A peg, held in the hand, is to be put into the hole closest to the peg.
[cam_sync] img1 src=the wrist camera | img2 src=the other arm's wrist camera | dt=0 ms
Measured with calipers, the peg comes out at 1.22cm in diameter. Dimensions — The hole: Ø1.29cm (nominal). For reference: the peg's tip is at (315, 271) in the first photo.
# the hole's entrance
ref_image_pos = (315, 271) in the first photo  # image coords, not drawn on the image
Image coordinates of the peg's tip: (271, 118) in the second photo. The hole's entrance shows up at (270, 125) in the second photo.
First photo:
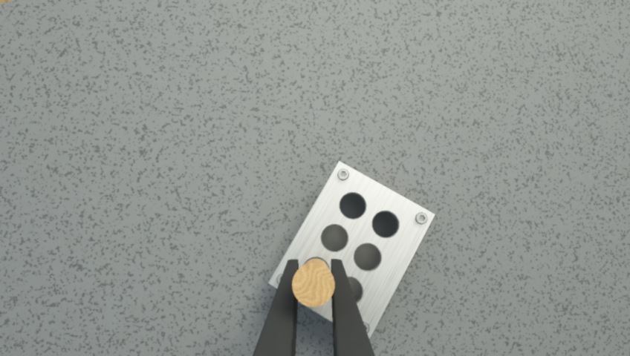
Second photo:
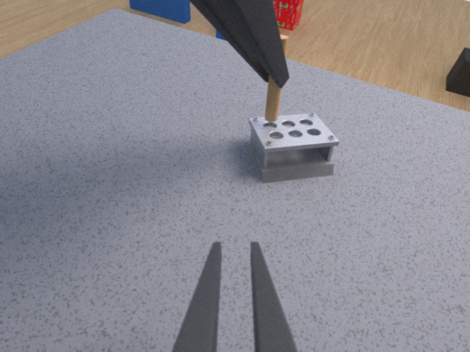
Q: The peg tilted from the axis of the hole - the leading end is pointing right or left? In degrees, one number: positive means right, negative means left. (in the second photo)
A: 0
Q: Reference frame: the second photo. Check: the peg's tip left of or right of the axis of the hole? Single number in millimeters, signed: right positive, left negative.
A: 0
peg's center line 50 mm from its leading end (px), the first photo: (314, 279)
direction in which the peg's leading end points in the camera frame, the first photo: [0.01, 0.19, 0.98]
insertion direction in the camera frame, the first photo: [0.02, 0.19, 0.98]
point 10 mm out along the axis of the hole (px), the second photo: (271, 115)
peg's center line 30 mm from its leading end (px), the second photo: (274, 88)
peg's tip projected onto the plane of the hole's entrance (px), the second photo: (270, 125)
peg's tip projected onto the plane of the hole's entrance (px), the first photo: (315, 271)
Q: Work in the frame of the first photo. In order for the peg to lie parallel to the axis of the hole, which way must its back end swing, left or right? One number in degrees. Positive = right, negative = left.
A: 0
